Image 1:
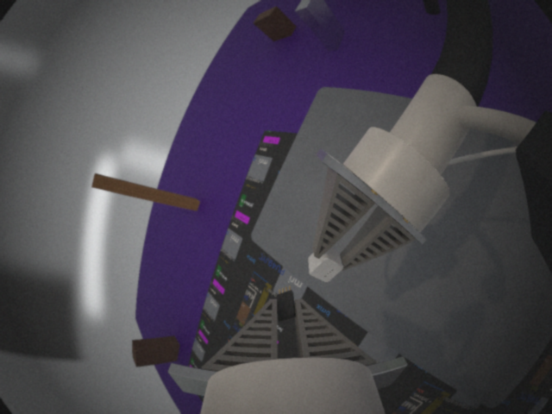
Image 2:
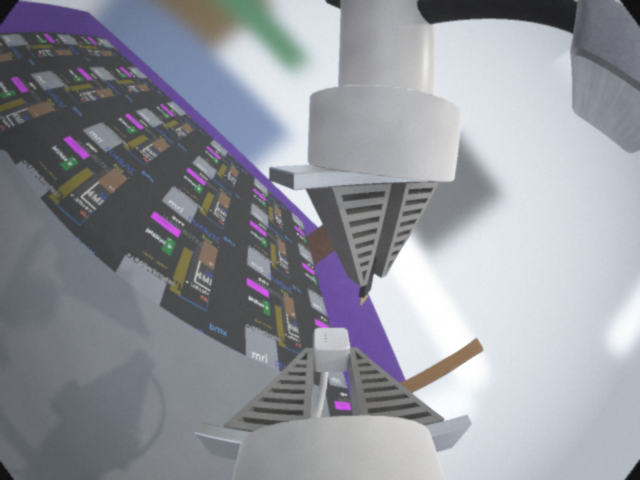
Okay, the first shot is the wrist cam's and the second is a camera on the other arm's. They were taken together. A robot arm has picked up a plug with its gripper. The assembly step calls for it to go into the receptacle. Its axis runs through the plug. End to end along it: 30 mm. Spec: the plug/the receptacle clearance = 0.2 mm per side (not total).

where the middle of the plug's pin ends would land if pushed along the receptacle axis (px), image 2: [362, 315]
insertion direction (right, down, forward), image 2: [0.00, 0.97, 0.24]
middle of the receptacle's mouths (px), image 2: [325, 337]
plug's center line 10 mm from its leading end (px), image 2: [365, 288]
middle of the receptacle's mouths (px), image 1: [329, 273]
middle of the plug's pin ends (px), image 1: [284, 288]
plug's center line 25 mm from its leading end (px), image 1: [286, 312]
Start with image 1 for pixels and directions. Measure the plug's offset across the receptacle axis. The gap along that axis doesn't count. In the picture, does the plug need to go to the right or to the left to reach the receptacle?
It needs to go to the right.
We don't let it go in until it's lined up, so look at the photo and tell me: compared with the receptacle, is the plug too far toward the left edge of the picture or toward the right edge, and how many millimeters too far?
Toward the left edge, 33.1 mm
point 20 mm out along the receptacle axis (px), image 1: [332, 293]
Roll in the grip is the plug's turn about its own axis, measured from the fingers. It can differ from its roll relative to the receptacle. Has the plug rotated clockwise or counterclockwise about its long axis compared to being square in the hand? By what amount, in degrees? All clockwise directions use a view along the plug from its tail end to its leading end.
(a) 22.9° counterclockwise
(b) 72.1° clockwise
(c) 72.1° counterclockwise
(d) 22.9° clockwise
a
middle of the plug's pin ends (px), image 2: [363, 301]
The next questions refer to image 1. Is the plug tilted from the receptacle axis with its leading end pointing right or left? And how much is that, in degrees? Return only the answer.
left, 5.2°
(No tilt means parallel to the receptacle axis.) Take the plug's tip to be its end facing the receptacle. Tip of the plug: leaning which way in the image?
Left
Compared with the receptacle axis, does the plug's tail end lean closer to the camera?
yes
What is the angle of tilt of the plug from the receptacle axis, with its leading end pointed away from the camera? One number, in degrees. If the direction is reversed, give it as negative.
9.4
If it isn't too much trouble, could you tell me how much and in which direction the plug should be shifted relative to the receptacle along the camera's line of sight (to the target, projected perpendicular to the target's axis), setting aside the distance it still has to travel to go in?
1.5 mm toward the camera
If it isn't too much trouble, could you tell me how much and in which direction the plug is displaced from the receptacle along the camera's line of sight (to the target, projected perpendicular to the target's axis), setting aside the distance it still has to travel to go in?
1.5 mm away from the camera
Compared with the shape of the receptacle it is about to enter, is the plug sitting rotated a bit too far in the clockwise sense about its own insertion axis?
Yes
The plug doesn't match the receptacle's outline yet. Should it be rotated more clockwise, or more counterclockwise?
It should be rotated more counterclockwise.
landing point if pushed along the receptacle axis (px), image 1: [285, 278]
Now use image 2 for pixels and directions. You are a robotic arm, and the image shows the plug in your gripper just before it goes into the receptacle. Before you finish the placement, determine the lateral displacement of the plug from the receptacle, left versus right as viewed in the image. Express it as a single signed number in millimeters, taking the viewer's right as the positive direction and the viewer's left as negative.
+20.8 mm
